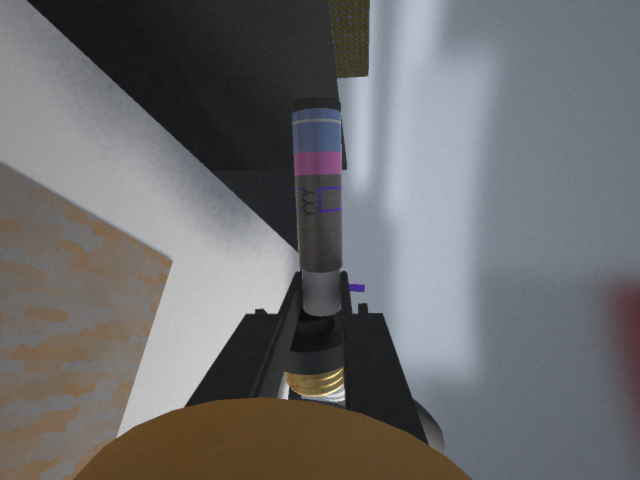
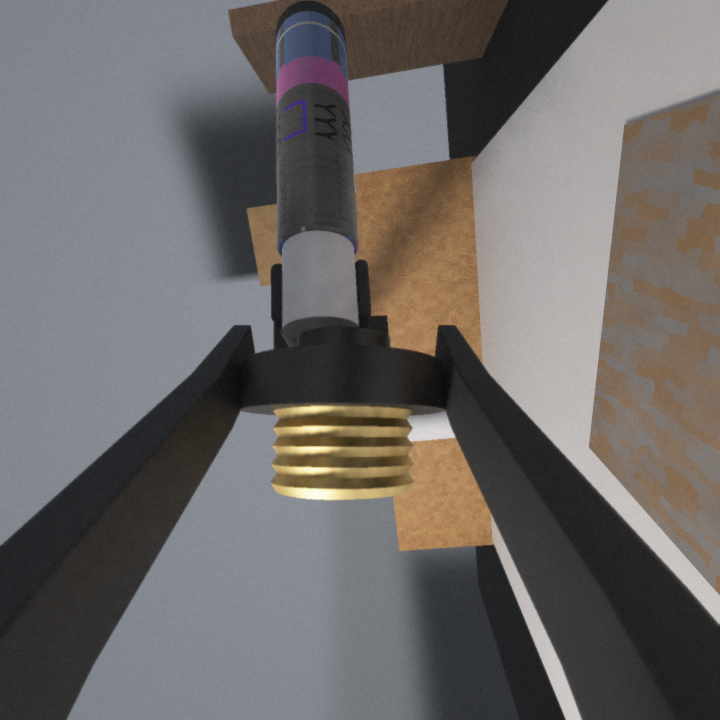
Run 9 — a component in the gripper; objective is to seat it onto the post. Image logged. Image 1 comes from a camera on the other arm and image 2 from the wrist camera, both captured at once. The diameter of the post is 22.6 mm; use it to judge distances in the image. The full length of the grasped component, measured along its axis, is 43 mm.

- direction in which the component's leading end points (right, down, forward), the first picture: [-0.08, -0.98, -0.17]
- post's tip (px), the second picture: (321, 329)
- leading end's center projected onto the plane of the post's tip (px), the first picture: (311, 308)
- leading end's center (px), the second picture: (344, 339)
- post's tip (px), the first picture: (322, 307)
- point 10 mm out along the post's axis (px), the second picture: (322, 362)
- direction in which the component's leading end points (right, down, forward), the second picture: [0.00, -0.98, 0.20]
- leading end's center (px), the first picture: (311, 312)
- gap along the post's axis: 3.1 mm
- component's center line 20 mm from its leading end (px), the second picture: (343, 406)
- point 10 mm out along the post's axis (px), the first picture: (322, 322)
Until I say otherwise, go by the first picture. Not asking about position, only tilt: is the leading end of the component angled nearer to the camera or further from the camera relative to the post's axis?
further
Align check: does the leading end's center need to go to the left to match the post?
no
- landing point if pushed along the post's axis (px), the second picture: (343, 329)
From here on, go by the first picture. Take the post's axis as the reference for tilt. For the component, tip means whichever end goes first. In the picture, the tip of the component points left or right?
left
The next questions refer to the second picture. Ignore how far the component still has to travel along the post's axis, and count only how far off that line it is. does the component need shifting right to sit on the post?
no
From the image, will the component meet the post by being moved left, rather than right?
Yes
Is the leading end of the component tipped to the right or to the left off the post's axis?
right
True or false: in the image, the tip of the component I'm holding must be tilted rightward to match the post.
False
